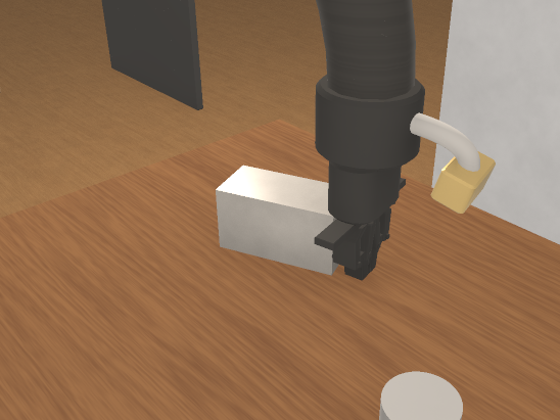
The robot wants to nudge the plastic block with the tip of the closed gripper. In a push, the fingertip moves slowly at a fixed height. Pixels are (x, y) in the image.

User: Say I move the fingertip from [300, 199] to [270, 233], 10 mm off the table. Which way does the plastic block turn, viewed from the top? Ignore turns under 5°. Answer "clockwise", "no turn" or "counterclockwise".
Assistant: counterclockwise
